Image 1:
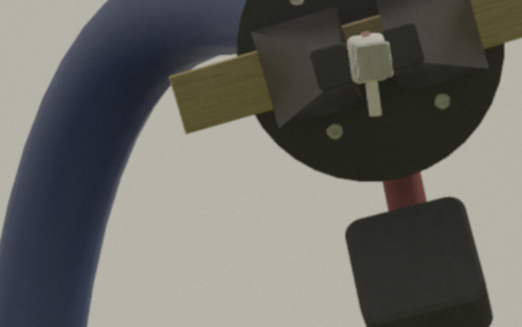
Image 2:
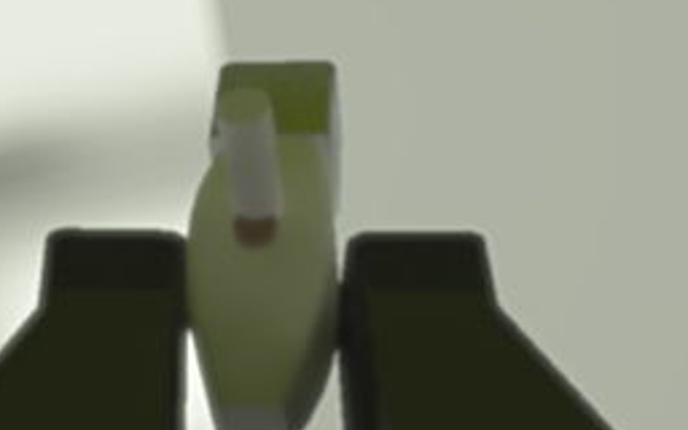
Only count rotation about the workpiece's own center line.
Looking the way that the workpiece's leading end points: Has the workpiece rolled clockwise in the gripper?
no

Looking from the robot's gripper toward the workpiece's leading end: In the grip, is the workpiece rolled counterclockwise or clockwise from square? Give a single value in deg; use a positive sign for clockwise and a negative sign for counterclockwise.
-8.0

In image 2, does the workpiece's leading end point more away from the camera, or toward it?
away

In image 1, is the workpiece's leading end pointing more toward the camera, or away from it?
toward
